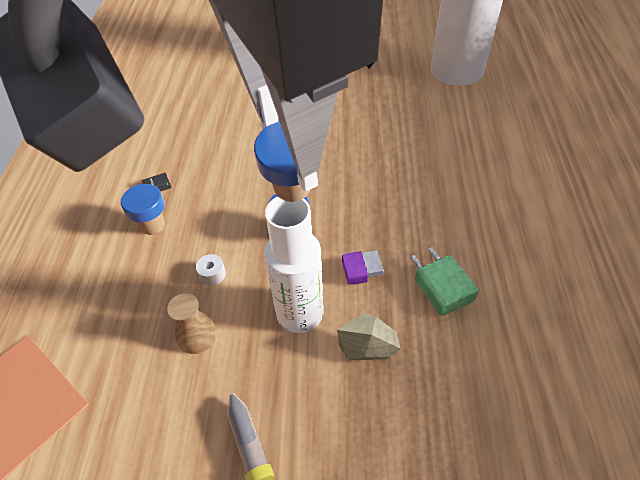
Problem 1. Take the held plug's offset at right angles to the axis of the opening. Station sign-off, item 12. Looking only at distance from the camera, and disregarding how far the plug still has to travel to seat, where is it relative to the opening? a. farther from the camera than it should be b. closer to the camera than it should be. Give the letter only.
a

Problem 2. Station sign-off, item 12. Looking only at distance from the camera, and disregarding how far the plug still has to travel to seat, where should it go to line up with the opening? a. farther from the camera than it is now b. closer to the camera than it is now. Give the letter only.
b

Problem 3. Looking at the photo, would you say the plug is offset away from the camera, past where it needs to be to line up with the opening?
Yes

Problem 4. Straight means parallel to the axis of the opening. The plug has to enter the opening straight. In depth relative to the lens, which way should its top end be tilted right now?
Away from the lens

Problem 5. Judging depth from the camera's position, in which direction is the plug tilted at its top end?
Toward the camera's position

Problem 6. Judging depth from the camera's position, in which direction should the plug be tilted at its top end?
Away from the camera's position

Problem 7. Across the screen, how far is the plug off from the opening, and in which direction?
5 mm to the right

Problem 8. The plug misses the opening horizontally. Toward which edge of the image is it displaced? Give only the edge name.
right
